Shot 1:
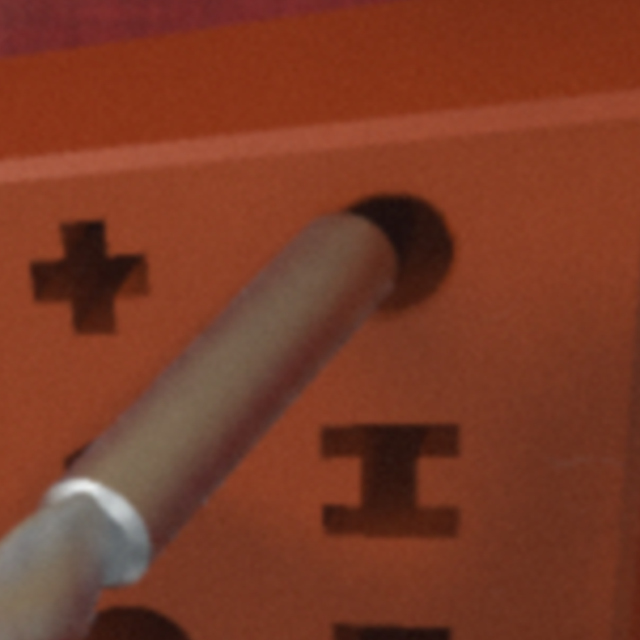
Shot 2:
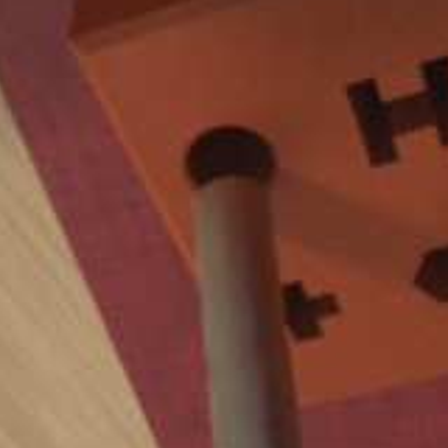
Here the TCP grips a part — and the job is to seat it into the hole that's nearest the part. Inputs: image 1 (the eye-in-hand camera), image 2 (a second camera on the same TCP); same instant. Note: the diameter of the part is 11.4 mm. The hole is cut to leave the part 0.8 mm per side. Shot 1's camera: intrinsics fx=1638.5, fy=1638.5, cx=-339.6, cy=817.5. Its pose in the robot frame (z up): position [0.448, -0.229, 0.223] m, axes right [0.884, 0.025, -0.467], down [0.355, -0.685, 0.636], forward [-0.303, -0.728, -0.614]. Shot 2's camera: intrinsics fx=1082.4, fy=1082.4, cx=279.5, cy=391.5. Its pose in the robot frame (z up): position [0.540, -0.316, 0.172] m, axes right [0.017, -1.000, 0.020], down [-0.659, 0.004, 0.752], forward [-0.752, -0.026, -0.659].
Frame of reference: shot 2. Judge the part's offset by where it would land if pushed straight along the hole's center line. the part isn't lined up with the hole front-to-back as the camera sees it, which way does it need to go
forward, toward the camera

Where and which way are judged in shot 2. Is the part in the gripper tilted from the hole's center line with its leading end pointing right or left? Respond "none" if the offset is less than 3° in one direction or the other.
left

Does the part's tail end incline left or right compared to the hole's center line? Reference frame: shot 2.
right

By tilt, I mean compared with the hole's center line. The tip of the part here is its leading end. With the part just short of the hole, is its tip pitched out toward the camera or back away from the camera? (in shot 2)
Out toward the camera

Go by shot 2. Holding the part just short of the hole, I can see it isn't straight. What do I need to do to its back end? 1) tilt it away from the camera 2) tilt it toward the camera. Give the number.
2
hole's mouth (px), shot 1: x=386, y=258
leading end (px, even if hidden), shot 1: x=346, y=260
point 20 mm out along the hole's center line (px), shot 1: x=346, y=344
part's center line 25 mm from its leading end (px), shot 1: x=239, y=376
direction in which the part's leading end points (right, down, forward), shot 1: [0.62, -0.62, 0.48]
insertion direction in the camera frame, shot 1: [0.47, -0.64, 0.61]
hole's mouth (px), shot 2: x=231, y=165
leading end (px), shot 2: x=230, y=197
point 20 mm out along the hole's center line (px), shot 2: x=229, y=255
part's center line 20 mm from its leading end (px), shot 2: x=243, y=307
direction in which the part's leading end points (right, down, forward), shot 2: [-0.11, -0.86, 0.50]
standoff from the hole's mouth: 2.9 mm
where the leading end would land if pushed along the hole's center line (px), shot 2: x=231, y=184
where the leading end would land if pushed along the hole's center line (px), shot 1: x=352, y=249
